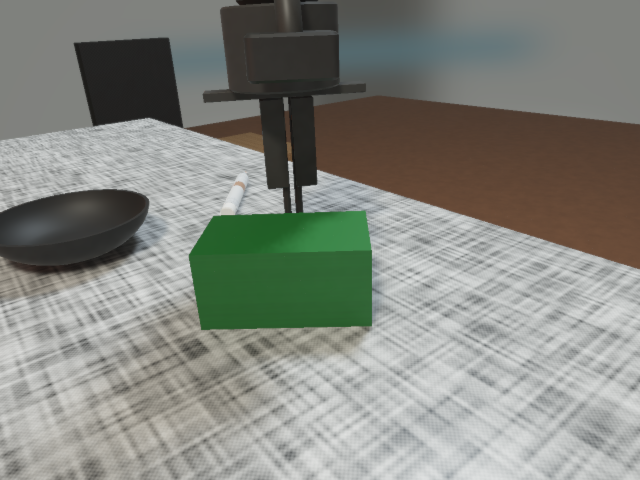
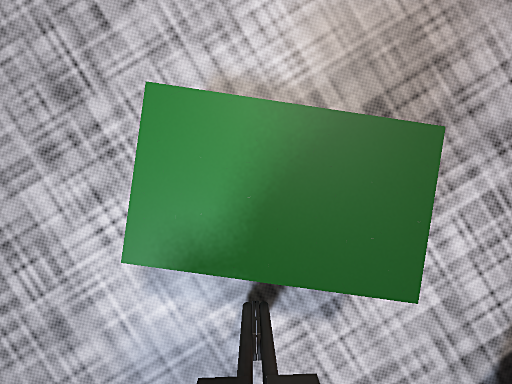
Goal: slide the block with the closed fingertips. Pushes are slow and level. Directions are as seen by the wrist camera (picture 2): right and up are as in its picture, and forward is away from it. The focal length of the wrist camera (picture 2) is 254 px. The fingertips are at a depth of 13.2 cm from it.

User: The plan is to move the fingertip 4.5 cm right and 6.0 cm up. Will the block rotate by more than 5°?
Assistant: Yes

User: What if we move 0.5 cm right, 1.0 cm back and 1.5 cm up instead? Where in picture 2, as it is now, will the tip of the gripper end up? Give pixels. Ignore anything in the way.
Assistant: (266, 289)

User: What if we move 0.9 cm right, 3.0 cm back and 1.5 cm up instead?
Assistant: (277, 307)
